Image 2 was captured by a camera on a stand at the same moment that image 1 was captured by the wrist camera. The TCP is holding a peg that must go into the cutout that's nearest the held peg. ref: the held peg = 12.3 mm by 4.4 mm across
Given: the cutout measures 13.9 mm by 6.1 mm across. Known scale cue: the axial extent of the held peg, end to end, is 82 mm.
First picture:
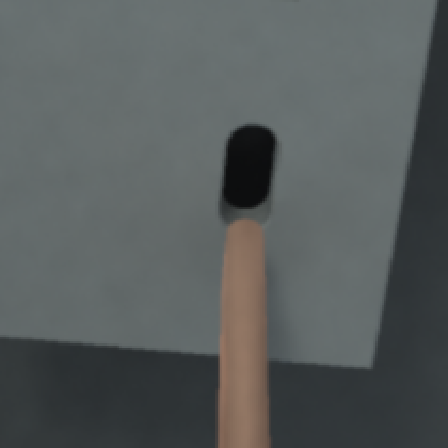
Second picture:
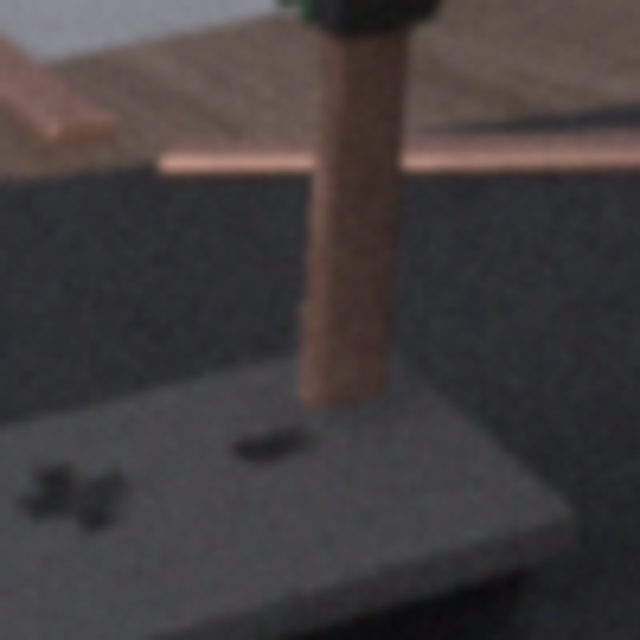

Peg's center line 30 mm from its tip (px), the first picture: [242, 403]
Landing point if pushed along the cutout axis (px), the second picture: [341, 425]
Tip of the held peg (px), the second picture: [342, 396]
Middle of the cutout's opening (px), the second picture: [284, 441]

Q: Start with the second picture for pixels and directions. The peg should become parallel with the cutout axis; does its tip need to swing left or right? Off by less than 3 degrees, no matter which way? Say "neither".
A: neither
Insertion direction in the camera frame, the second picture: [-0.12, 0.78, 0.61]
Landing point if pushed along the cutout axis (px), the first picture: [242, 245]

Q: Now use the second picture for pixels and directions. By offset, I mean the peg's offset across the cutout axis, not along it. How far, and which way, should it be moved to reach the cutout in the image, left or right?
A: 7 mm left
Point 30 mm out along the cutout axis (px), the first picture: [250, 310]
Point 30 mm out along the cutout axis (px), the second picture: [296, 234]
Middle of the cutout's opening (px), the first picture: [248, 180]
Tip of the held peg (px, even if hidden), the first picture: [242, 262]
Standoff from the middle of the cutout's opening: 0.004 m

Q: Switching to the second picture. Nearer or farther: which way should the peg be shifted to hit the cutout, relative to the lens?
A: Nearer

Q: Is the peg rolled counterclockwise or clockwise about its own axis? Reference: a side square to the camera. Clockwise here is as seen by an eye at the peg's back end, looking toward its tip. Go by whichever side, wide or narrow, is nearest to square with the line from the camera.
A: Counterclockwise

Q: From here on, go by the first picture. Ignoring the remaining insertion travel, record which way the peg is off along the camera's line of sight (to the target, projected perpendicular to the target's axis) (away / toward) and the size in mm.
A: Away, 9 mm

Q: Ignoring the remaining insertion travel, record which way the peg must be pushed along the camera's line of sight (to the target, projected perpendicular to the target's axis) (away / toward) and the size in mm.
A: Toward, 9 mm
